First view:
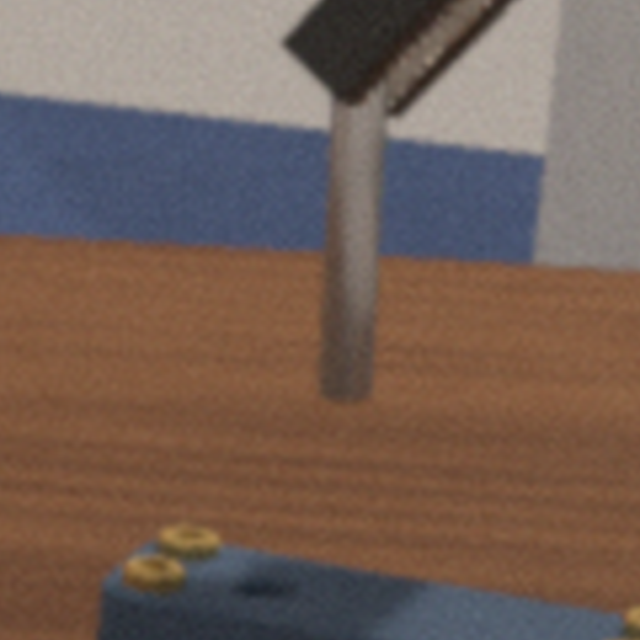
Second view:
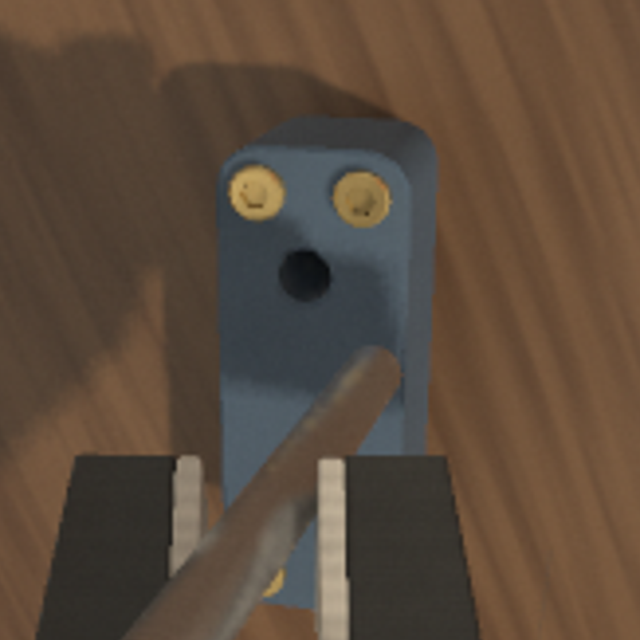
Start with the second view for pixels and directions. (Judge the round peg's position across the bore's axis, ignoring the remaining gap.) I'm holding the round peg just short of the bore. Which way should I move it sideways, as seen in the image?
Left.
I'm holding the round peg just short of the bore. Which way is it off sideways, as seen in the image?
Right.
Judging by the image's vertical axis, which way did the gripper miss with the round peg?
Down
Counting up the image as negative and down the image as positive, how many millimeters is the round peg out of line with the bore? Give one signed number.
+3.9 mm
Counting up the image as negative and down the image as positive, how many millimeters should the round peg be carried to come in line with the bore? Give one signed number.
-3.9 mm
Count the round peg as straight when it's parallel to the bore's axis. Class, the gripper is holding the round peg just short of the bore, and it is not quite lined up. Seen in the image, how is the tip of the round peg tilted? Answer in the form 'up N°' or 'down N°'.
down 2.0°
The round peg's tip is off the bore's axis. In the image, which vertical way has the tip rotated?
Down
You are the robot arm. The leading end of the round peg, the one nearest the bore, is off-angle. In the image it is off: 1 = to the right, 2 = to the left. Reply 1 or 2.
1
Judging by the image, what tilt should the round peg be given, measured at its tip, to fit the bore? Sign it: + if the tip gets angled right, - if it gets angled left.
-2.3°
